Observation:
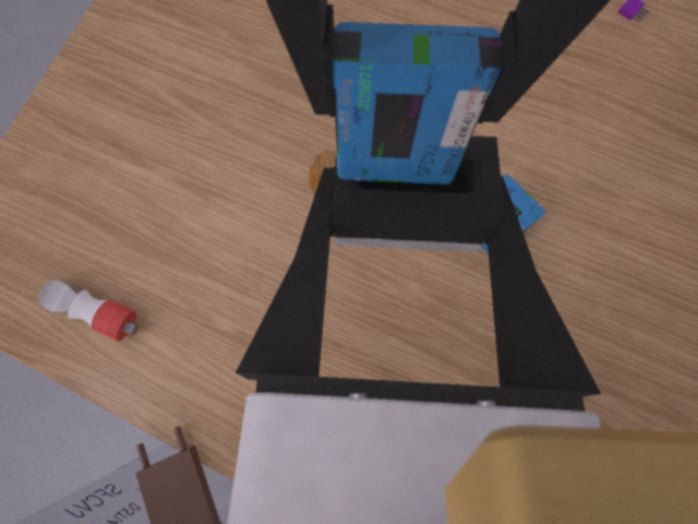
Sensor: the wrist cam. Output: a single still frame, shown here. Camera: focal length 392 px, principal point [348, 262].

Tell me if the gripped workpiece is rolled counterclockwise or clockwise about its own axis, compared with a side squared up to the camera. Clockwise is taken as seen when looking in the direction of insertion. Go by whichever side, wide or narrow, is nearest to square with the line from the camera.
counterclockwise
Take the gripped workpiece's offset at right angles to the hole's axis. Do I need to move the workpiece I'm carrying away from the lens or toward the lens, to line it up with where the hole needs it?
I need to move it away from the lens.
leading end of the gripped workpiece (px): [395, 165]
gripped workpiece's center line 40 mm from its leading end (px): [413, 66]
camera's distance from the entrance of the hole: 14.0 cm
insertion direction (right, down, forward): [0.00, 0.37, 0.93]
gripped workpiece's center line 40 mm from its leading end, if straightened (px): [413, 66]
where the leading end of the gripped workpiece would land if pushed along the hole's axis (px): [394, 170]
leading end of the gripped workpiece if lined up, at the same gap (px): [418, 164]
